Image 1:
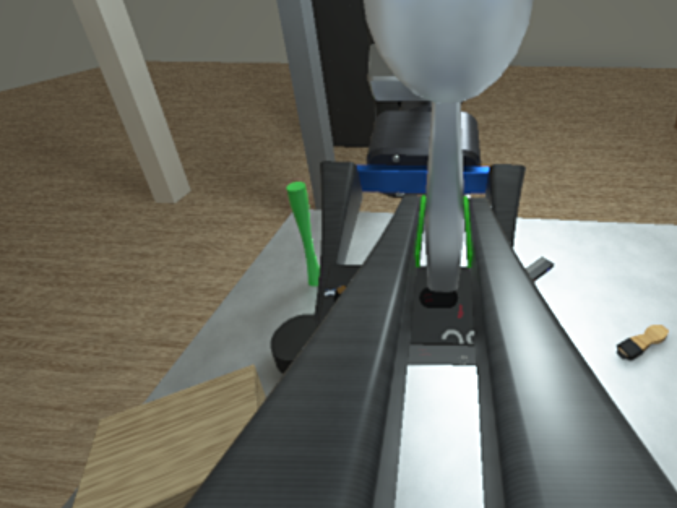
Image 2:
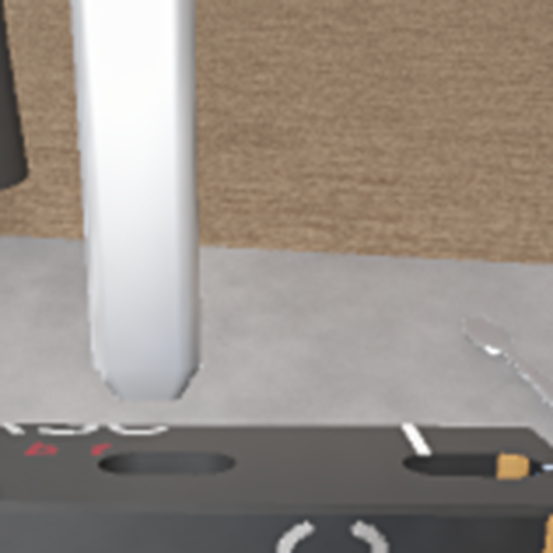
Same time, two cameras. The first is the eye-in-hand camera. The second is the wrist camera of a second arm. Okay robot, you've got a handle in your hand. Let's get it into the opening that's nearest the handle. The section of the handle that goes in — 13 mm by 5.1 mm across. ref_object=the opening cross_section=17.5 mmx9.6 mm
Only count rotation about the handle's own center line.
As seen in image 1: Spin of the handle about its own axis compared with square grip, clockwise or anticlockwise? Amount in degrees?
0°
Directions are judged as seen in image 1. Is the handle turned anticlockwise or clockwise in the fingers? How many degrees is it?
0°
